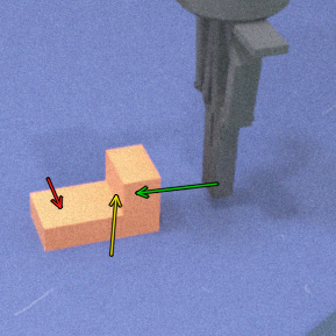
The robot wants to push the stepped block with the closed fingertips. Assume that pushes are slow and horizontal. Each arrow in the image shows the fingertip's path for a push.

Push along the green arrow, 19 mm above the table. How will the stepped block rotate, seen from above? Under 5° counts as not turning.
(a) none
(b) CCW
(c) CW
a

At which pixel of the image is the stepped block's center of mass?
(105, 202)

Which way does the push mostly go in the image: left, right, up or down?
left
